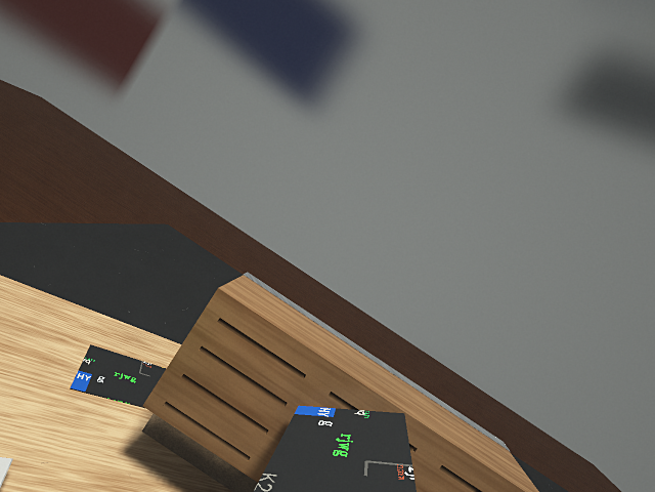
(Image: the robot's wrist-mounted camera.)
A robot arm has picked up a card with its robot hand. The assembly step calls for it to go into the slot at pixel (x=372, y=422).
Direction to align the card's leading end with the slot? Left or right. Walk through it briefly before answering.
Tip at [350, 410], slot at [372, 422]
Gap along the axis ≈ 10.5 mm
Pushed straight in, it lands at [349, 399]
Its miss has a component of 20.3 px left
Scale that way ≈ 1.86 px/mm
Offset = 20.3 / 1.86 = 10.9 mm
So: right

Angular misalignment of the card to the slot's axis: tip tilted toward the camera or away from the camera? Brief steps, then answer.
If it were straight, the card would be seen about 29° from end-on
It's seen about 25° from end-on
Its tail end leans 29 - 25 = 4° toward the camera, so its tip points away from the camera
So: away

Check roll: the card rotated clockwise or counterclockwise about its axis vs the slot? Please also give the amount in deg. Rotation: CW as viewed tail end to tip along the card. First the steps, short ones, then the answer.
Across its tip, its midline runs from [301, 406] to [401, 413]
Matched to the slot, that would run from [309, 379] to [392, 441]
So it's rolled about 34° counterclockwise
So: counterclockwise, 34°

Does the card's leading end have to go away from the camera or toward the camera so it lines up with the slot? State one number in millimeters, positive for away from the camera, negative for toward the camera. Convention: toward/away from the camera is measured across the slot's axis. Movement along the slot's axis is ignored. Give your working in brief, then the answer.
Tip at [350, 410], slot at [372, 422]
Gap along the axis ≈ 10.5 mm
Pushed straight in, it lands at [349, 399]
Its miss has a component of 24.1 px toward the camera
Scale that way ≈ 1.8 px/mm
Offset = 24.1 / 1.8 = 13.4 mm
So: 13.4

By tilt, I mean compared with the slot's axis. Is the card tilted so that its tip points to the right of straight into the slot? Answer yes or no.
yes

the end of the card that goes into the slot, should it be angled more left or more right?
left
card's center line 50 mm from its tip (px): [339, 471]
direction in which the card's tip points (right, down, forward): [0.15, 0.01, 0.99]
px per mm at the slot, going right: 1.9
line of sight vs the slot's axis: 30°
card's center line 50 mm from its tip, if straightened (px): [353, 482]
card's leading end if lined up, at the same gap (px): [374, 433]
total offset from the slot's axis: 17.2 mm
